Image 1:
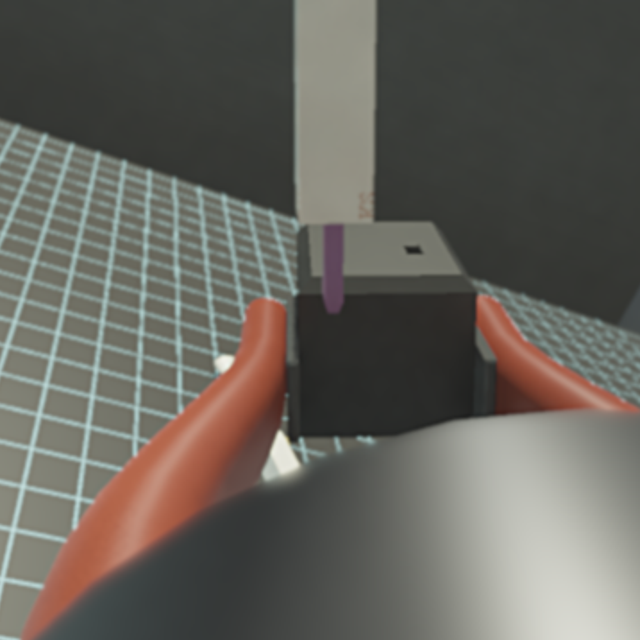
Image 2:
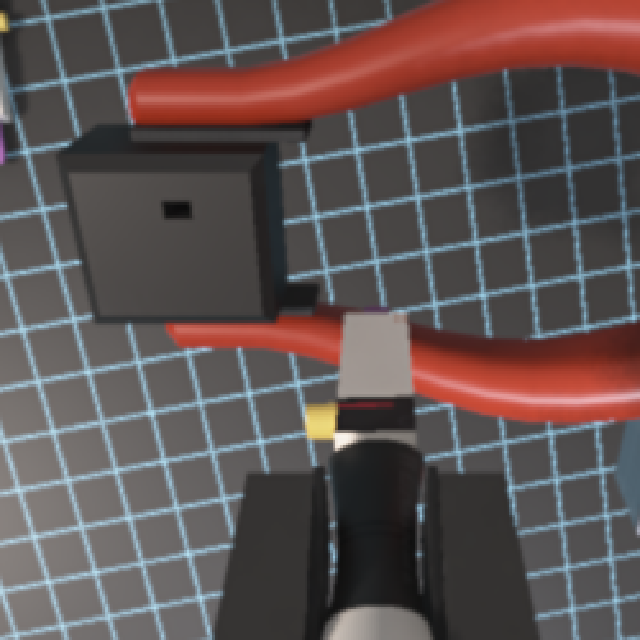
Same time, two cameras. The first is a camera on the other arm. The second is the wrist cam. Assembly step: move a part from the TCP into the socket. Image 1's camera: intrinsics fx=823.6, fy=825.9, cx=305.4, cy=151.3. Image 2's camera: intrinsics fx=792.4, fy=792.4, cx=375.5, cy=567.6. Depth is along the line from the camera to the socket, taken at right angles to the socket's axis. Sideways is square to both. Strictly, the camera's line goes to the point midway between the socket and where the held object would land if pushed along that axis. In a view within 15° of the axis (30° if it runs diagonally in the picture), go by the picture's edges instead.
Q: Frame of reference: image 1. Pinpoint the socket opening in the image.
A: (413, 249)
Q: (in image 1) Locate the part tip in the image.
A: (332, 309)
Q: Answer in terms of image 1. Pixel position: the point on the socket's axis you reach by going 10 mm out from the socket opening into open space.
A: (414, 188)
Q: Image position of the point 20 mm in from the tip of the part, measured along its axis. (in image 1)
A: (332, 149)
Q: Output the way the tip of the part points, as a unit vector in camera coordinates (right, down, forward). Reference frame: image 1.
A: [0.00, 0.98, 0.20]
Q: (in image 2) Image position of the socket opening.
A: (177, 210)
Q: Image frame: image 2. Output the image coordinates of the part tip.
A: (376, 310)
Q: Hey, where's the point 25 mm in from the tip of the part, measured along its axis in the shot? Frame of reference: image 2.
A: (376, 378)
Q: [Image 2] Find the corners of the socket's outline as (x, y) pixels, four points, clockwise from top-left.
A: (162, 201), (190, 201), (192, 219), (164, 219)
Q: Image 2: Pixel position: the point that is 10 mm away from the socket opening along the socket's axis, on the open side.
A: (163, 230)
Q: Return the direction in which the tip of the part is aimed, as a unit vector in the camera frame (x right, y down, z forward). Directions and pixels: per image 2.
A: [0.00, -0.63, 0.78]
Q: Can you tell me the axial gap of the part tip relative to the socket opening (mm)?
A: 2.6 mm
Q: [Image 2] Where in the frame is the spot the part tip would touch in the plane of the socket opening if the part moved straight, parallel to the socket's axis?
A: (376, 304)
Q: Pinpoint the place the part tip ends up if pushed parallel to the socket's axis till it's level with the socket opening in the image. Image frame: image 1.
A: (332, 329)
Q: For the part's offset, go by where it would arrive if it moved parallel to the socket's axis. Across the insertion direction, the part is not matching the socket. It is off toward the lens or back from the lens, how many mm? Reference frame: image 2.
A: Back from the lens, 3.0 mm.
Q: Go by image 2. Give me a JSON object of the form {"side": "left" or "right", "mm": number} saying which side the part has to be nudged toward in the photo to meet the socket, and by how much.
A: {"side": "left", "mm": 33.6}
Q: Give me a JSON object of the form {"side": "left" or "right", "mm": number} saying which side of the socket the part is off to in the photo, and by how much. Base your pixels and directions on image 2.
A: {"side": "right", "mm": 33.6}
